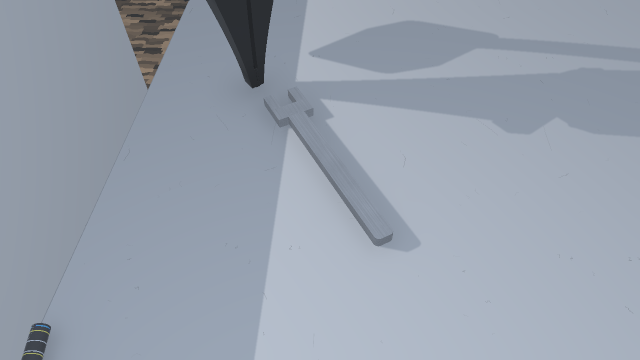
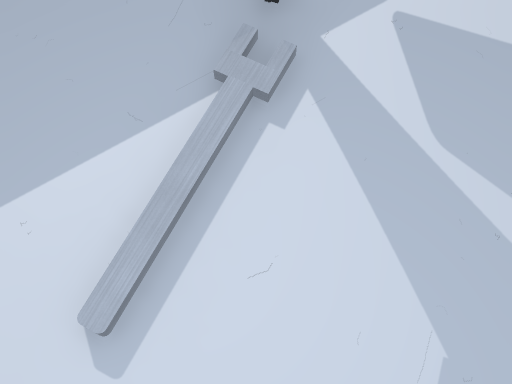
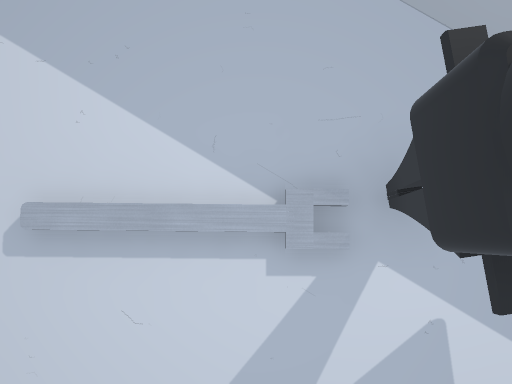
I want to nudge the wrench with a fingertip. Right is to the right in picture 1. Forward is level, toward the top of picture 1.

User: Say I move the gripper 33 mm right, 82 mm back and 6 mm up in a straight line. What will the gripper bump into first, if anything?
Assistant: The wrench
